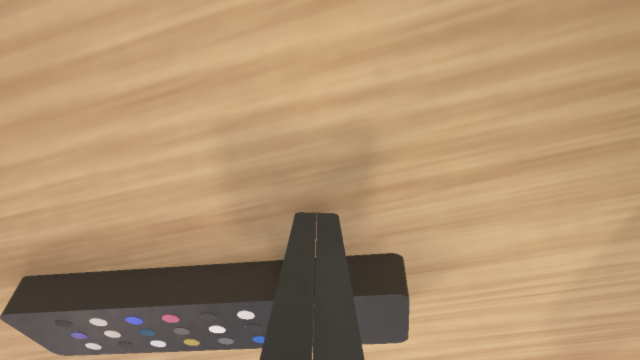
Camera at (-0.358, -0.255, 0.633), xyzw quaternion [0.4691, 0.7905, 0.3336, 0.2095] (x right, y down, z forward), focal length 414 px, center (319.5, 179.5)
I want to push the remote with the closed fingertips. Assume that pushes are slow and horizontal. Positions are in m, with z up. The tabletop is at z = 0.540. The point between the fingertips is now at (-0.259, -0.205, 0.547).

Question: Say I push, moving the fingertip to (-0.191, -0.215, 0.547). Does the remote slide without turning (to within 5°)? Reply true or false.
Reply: false
